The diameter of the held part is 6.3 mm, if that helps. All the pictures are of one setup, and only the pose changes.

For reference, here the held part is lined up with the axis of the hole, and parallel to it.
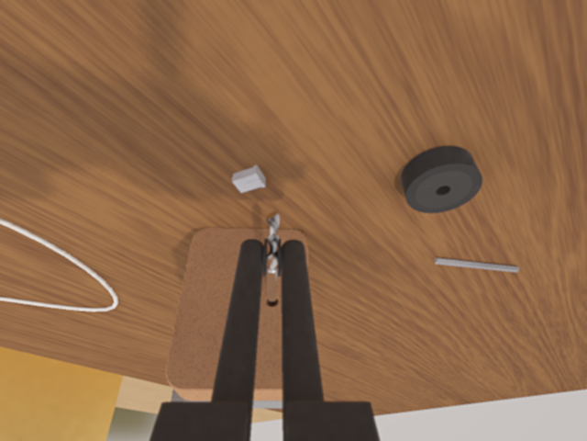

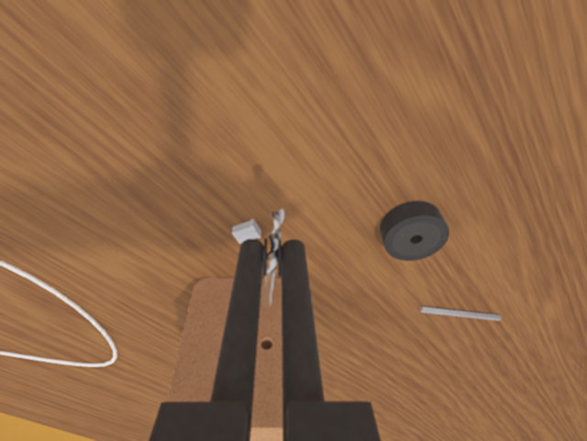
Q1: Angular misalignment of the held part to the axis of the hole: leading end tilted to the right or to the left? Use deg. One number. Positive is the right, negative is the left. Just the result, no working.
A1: -4
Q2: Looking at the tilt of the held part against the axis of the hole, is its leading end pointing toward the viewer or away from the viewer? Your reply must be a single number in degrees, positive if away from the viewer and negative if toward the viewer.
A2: 5
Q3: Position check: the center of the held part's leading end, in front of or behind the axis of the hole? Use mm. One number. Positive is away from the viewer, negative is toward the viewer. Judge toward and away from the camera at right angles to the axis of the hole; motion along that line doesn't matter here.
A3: 4
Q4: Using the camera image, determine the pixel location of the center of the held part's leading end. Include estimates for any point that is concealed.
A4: (266, 303)

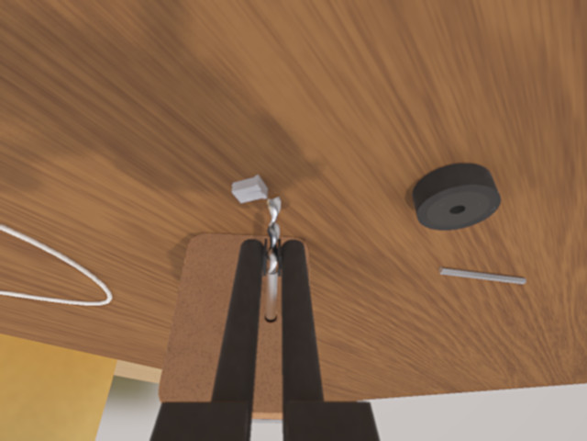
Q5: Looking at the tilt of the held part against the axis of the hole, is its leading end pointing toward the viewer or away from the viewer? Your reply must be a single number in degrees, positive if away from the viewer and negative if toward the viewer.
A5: -21
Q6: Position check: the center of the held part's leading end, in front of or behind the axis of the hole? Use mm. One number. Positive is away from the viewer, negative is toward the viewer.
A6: -2
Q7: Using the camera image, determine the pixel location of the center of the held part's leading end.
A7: (270, 315)

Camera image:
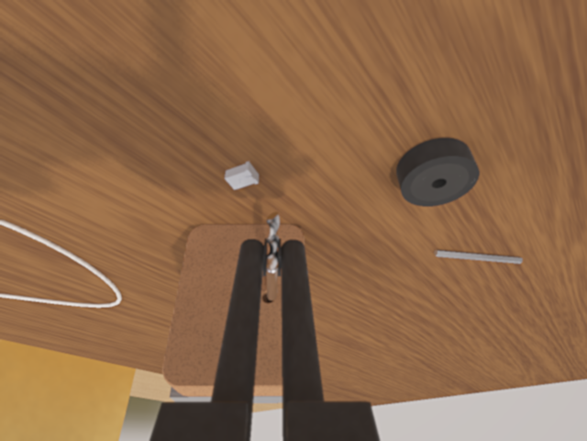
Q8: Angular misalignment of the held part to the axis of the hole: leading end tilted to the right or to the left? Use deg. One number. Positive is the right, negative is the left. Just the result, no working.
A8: -2
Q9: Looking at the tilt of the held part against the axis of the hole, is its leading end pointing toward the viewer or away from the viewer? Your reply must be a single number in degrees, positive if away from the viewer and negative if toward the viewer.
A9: 0
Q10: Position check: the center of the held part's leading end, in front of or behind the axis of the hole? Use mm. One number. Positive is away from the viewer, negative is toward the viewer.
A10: -1
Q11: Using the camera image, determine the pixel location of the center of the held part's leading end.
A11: (272, 296)

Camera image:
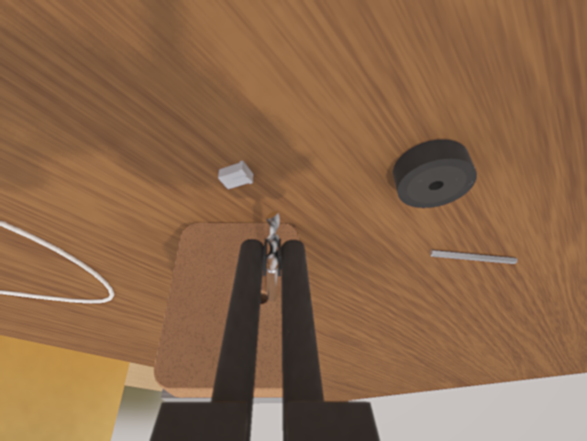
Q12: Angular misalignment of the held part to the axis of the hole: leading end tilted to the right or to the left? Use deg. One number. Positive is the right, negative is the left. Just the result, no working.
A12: -1
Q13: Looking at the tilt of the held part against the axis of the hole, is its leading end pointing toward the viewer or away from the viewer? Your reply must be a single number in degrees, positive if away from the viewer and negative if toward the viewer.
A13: -3
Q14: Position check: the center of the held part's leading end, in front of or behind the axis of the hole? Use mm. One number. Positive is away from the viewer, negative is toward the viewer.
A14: -1
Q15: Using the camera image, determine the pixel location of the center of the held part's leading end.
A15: (272, 297)

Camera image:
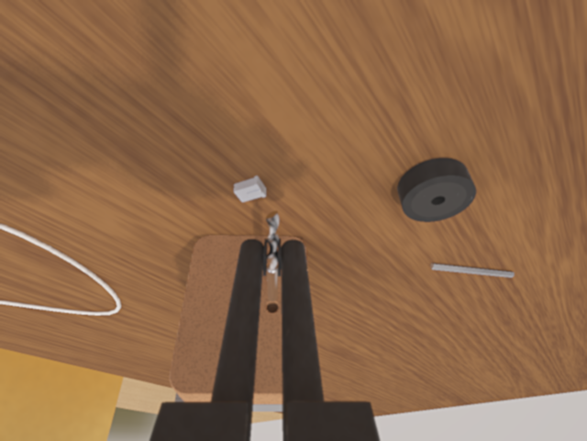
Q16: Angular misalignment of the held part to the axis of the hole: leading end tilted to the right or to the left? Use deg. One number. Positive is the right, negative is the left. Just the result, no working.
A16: 0
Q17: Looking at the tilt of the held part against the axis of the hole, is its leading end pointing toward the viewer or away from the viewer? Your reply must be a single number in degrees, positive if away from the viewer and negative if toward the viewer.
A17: 0
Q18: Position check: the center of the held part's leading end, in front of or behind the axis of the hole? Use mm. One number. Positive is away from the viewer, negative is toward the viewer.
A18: 0
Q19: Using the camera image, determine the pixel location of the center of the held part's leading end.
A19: (272, 297)

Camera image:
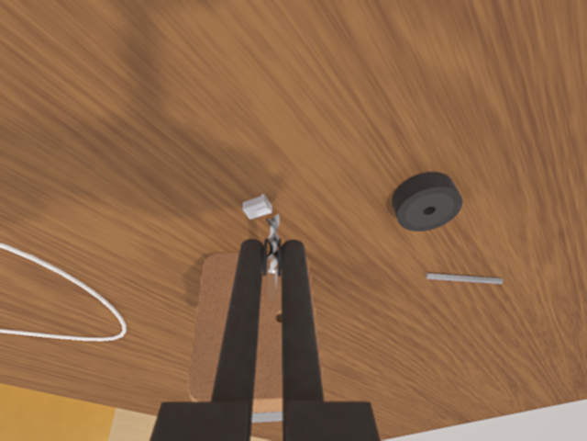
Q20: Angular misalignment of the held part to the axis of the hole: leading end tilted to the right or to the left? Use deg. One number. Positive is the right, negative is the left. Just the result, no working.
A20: 0
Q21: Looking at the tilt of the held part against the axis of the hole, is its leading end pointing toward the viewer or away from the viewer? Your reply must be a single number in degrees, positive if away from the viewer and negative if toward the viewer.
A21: 5
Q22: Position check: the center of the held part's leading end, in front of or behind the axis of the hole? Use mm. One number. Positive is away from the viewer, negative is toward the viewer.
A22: -2
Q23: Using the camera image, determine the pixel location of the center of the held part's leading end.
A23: (272, 297)

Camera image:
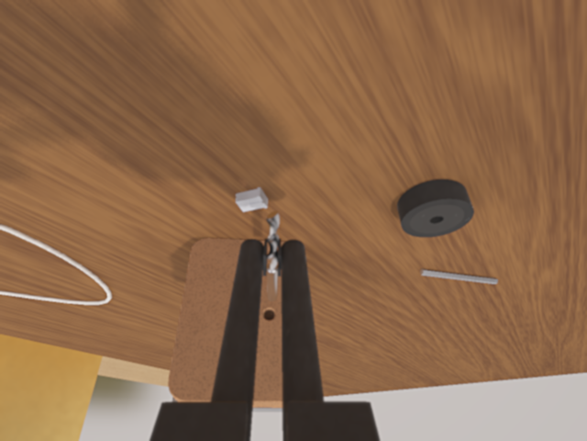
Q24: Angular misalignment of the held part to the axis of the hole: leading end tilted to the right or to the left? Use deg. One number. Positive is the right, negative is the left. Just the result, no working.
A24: 4
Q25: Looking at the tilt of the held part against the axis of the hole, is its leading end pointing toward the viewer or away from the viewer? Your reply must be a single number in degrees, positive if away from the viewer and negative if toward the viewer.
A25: -4
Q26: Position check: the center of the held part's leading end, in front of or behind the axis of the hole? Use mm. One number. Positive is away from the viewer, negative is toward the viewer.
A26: 4
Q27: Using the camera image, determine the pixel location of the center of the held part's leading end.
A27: (272, 297)
